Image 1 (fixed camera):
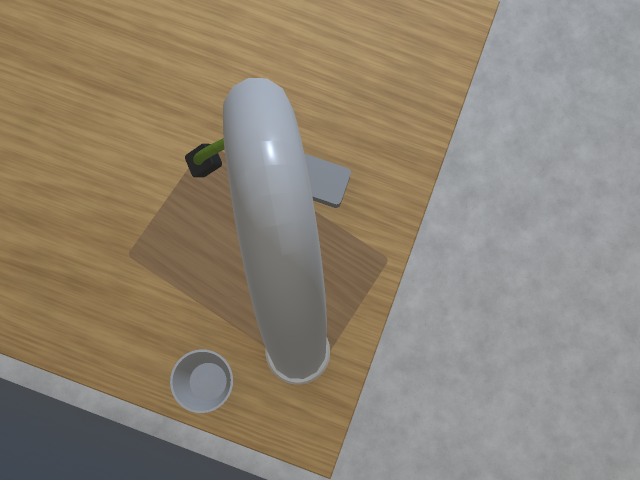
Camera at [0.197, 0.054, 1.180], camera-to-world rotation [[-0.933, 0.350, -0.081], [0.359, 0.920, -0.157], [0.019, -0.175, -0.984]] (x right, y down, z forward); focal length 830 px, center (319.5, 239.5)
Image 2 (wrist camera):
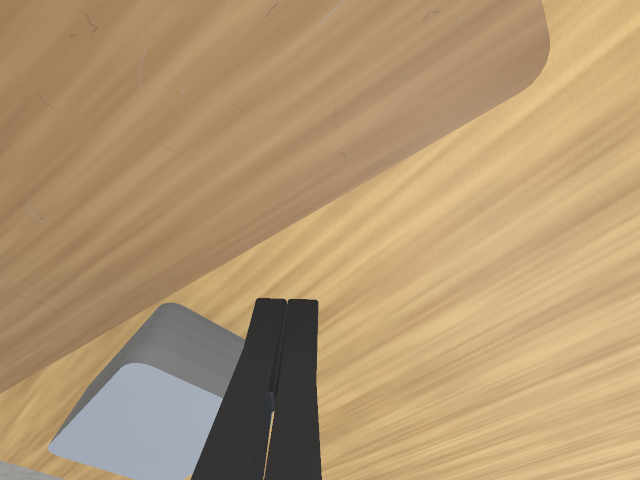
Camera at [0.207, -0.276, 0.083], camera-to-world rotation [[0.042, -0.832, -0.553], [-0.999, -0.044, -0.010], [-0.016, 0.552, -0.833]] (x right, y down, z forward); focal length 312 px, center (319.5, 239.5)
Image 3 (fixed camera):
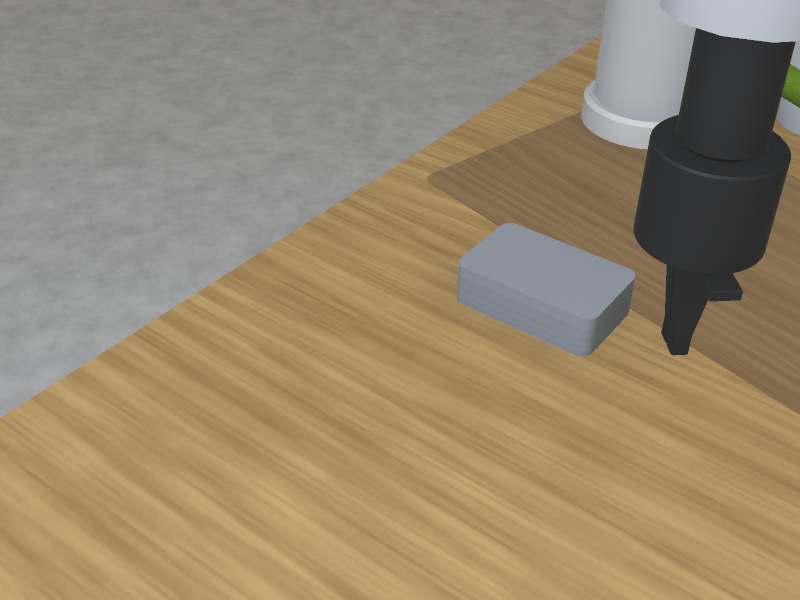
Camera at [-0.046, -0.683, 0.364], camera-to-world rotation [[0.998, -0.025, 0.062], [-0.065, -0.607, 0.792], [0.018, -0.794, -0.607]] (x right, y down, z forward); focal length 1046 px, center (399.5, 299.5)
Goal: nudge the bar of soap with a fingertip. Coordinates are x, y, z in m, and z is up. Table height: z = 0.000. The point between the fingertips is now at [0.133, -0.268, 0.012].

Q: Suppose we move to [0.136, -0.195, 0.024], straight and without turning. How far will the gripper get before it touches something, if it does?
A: All the way

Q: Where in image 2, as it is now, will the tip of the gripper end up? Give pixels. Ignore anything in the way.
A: [25, 321]

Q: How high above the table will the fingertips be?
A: 0.024 m
